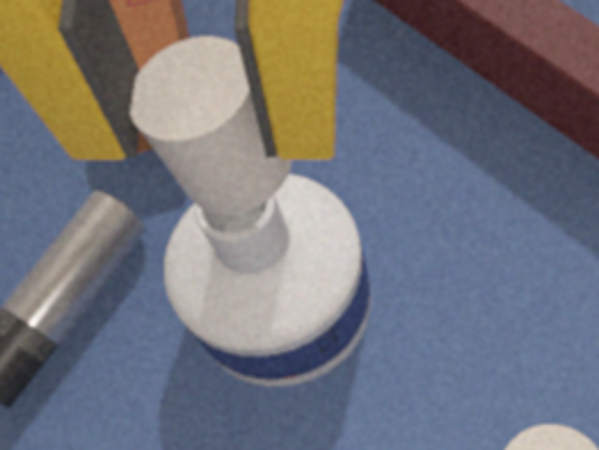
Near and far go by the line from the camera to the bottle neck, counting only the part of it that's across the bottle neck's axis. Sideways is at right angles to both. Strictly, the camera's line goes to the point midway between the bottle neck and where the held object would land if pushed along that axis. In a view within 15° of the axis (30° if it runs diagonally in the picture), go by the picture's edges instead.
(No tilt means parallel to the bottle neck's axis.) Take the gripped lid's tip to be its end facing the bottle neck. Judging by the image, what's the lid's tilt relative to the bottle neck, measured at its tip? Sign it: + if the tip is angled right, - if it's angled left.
4°
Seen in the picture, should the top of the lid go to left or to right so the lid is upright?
right
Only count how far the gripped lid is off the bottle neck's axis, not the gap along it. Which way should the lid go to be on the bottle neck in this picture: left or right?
left
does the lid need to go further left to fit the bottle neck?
yes
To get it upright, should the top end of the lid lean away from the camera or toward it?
toward
